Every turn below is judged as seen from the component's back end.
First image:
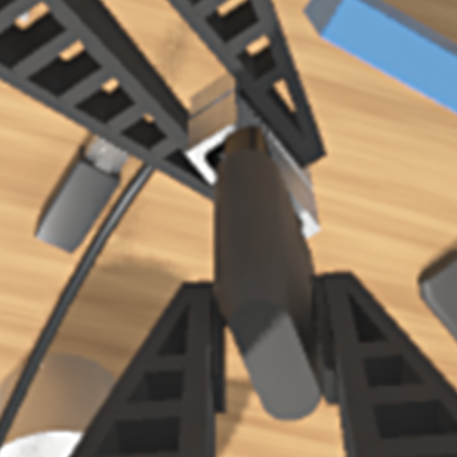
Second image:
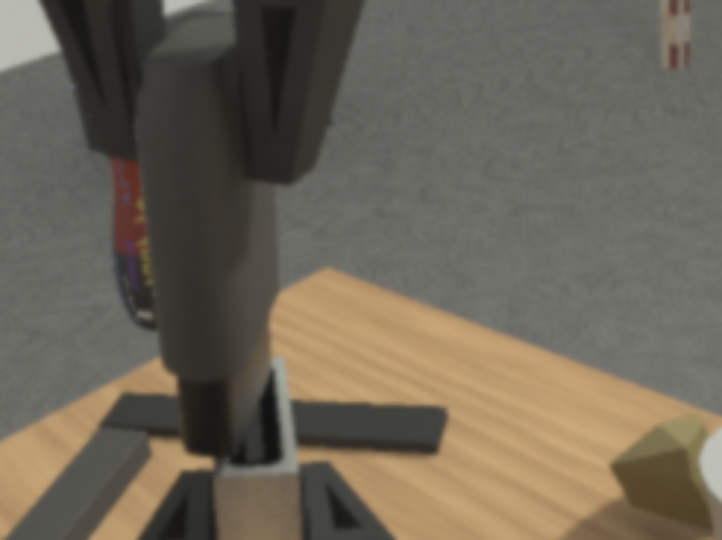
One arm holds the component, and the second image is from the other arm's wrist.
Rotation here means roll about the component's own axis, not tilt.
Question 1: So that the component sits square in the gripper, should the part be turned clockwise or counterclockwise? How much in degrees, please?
Clockwise, 16 degrees
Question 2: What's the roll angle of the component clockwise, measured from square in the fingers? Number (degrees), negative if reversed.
-16
